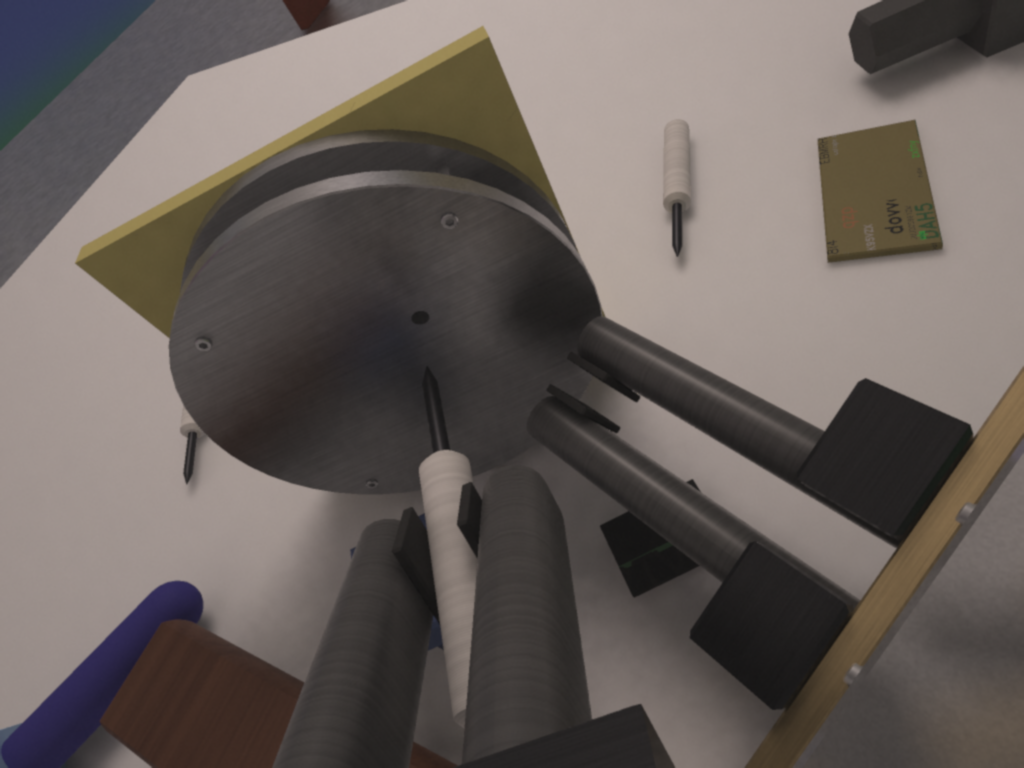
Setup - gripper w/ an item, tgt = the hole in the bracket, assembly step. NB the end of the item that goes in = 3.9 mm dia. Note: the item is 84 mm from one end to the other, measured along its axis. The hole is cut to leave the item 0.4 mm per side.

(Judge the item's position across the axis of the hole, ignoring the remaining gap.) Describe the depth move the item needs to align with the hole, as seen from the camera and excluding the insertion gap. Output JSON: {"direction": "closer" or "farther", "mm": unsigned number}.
{"direction": "closer", "mm": 2.6}
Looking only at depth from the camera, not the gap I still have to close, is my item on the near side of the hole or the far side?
It's on the far side.
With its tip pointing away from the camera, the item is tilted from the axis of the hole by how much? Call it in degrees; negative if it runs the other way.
0
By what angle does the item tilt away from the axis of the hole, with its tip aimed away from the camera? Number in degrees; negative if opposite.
0
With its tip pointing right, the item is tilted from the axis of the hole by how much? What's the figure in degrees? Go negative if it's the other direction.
0
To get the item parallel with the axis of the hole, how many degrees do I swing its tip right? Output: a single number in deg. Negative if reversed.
0
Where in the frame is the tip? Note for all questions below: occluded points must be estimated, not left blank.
(427, 366)
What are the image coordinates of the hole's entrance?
(420, 317)
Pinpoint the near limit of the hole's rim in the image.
(419, 311)
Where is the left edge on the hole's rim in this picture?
(411, 319)
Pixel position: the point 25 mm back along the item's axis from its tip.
(440, 444)
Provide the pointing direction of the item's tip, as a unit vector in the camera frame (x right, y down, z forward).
[-0.21, -0.72, 0.66]
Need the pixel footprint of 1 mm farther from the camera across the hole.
2.9
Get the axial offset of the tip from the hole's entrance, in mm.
15.9
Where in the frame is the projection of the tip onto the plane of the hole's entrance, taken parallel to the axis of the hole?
(419, 325)
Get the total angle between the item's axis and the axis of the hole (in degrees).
0
